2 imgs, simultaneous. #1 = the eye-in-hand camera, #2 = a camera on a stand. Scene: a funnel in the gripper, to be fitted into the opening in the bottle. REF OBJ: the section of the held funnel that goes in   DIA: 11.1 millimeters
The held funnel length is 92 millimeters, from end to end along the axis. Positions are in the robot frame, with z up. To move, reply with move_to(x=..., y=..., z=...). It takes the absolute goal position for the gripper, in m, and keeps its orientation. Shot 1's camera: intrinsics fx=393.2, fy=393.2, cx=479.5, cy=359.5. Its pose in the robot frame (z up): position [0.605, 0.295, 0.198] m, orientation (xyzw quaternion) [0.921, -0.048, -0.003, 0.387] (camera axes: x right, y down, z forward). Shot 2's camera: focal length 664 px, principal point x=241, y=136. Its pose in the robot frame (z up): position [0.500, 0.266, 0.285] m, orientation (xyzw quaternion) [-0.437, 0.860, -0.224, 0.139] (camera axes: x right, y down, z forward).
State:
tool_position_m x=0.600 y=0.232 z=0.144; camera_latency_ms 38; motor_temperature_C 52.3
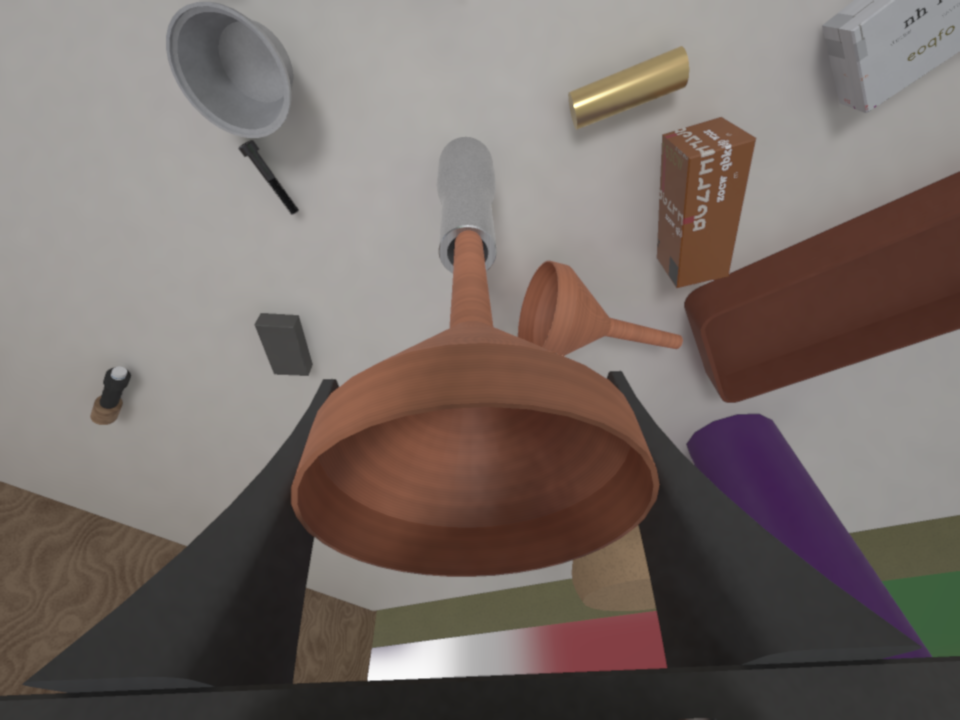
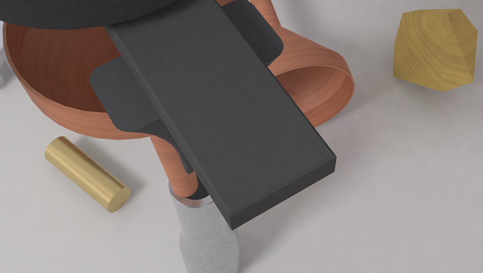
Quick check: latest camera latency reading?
38 ms
